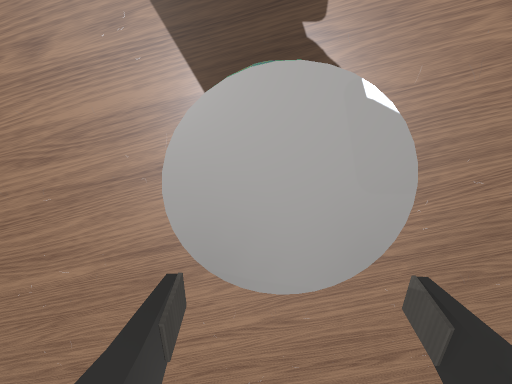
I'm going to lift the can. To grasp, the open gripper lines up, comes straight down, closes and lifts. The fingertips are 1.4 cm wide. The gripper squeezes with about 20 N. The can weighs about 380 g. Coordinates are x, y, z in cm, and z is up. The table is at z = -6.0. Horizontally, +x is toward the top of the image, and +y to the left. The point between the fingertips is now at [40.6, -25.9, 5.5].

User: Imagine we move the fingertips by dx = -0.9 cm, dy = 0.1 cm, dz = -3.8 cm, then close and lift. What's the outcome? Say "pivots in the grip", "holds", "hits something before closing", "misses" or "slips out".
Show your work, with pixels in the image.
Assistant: Open fingertips: [205, 244] and [361, 246]
Their height above the table: 7.7 cm
Way in: clear.
The fingers overlap it by 3.3 cm from their tips.
They meet a corner or a slope.
That's too steep for friction to hold.
Answer: slips out

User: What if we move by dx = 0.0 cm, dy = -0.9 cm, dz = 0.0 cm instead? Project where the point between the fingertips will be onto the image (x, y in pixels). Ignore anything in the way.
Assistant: [323, 290]

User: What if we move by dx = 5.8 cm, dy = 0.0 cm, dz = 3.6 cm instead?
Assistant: [355, 138]

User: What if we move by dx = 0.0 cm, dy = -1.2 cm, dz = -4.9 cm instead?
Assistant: [307, 216]
